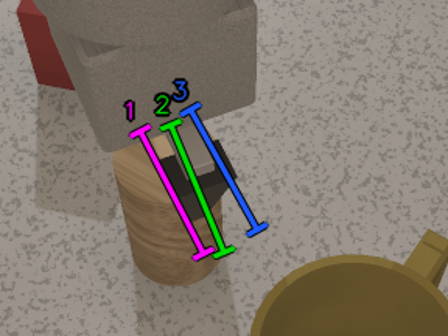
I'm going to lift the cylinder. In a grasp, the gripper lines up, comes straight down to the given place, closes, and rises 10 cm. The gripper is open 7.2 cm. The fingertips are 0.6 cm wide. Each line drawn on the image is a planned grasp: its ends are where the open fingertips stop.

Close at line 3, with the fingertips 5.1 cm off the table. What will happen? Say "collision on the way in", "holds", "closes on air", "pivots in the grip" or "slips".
slips
